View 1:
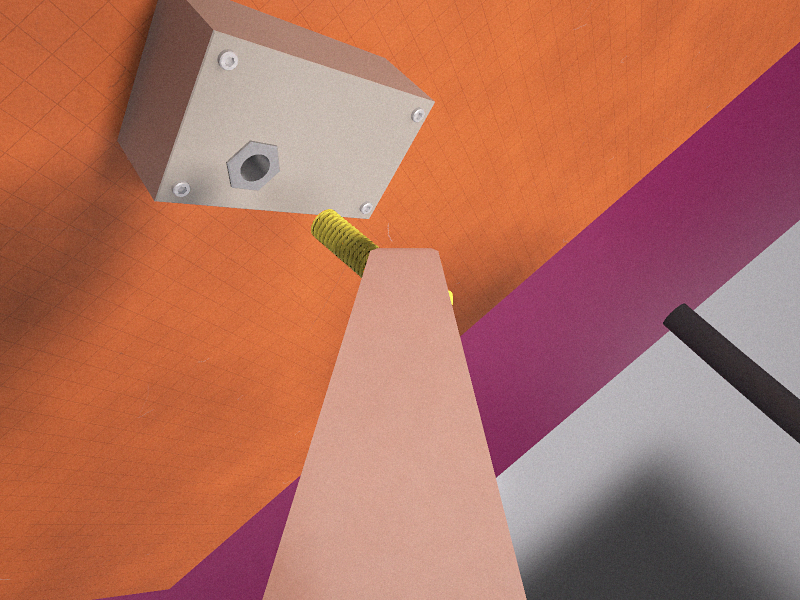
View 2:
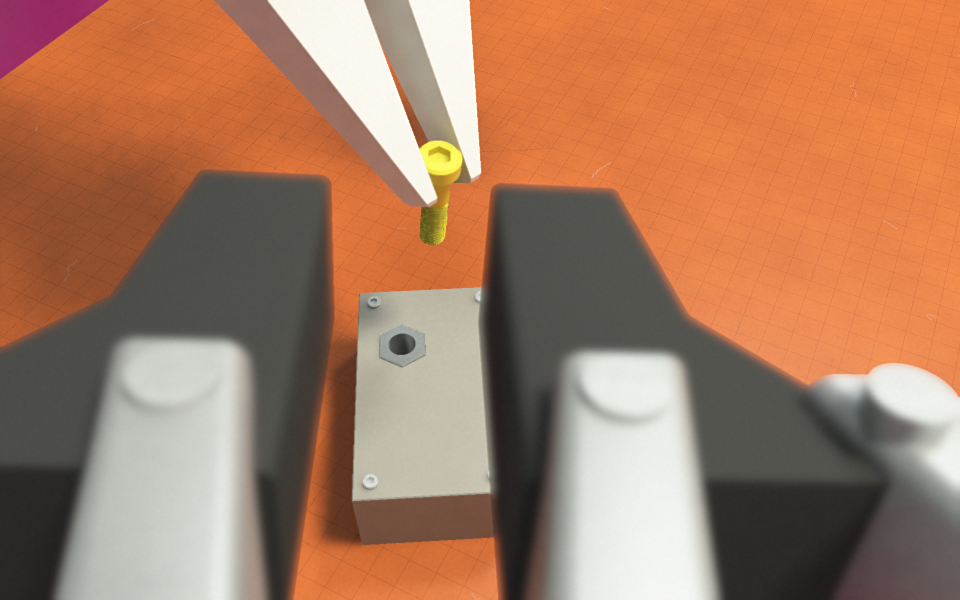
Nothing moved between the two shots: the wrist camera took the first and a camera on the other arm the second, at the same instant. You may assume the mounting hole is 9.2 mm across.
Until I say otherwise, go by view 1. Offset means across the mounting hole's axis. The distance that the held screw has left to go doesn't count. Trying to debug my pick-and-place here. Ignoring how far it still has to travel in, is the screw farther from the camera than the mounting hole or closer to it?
Closer
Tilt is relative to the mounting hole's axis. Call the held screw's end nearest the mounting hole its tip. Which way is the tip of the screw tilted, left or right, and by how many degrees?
Left, 9 degrees
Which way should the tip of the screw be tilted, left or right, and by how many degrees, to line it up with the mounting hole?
Right, 9 degrees
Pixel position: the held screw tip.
(323, 222)
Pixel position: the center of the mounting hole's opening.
(255, 168)
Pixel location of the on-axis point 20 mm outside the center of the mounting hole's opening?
(288, 210)
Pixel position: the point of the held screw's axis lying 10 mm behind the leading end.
(351, 246)
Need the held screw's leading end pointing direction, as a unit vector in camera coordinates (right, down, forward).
[-0.69, -0.59, 0.42]
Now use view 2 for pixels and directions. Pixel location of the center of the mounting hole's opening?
(402, 344)
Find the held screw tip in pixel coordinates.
(432, 235)
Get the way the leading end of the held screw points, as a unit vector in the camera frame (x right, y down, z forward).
[-0.10, 0.54, 0.84]
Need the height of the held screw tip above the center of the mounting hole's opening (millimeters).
42
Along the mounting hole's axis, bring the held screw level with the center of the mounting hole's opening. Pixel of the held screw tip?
(437, 322)
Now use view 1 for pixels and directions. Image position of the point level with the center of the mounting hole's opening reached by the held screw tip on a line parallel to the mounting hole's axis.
(243, 125)
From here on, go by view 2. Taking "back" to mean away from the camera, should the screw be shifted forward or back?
forward
